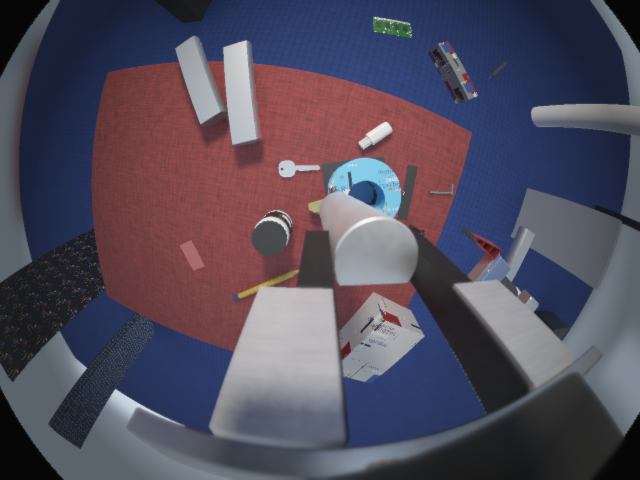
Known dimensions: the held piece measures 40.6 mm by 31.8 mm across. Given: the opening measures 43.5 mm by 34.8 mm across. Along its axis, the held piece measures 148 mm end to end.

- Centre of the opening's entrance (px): [366, 200]
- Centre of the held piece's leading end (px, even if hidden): [338, 210]
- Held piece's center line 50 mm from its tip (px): [345, 219]
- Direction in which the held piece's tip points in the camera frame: [-0.07, -0.25, 0.97]
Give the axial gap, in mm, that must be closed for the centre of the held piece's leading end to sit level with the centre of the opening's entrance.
Unclear when looking along the axis: about 0 to 16 mm. A side view would help.
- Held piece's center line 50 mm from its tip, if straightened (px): [341, 220]
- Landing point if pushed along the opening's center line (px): [337, 209]
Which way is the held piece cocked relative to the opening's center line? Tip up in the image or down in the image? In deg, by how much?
0°
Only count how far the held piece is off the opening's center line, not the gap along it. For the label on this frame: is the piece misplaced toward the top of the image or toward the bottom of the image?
Bottom
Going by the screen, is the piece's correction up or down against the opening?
The correction is up on the screen.
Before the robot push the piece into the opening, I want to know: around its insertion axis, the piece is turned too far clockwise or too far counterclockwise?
Too far clockwise
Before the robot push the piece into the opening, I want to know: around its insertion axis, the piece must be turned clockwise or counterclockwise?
Counterclockwise
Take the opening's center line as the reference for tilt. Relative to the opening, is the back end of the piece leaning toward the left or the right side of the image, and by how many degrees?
Toward the right side, 3 degrees
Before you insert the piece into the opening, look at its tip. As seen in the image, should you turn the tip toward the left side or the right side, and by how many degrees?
The right side, 3 degrees
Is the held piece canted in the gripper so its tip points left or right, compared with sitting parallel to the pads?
Left
